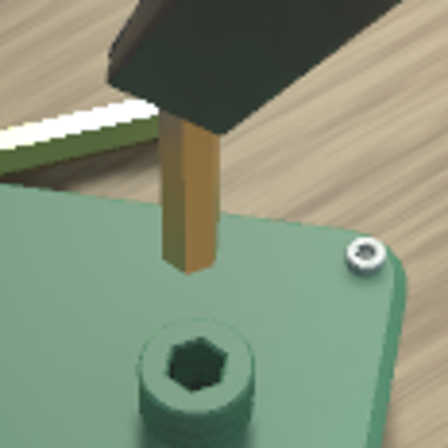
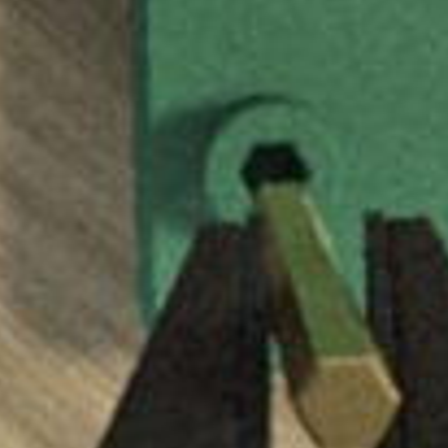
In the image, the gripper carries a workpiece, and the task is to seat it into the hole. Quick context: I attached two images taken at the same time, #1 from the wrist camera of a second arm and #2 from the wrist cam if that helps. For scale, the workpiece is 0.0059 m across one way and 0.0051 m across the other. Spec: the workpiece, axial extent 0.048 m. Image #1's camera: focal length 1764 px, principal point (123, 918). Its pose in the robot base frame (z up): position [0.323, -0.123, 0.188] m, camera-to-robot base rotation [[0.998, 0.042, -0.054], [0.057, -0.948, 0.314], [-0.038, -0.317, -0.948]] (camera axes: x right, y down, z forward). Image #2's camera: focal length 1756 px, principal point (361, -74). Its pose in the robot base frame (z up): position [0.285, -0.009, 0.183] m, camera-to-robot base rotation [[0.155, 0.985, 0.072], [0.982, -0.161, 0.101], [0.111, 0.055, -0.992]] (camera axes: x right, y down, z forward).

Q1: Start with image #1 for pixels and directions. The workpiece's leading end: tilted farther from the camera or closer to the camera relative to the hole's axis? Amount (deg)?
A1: Closer, 1°
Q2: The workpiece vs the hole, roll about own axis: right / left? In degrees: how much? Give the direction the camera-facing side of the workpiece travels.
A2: 0°
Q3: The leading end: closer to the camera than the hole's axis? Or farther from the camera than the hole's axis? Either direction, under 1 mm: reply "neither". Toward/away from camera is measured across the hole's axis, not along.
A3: neither
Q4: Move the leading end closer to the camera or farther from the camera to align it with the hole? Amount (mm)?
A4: Farther, 0.4 mm
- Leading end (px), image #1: (191, 253)
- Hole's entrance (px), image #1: (196, 365)
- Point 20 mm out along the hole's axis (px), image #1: (196, 240)
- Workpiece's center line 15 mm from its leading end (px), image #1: (189, 141)
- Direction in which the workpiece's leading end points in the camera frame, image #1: [0.04, 0.33, 0.94]
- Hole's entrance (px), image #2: (272, 174)
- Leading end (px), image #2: (279, 214)
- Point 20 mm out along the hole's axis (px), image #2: (287, 223)
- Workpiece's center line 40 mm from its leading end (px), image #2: (331, 360)
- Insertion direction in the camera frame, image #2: [-0.11, -0.06, 0.99]
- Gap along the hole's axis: 18.7 mm
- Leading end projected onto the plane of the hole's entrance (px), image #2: (266, 169)
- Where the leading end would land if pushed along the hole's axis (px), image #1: (191, 368)
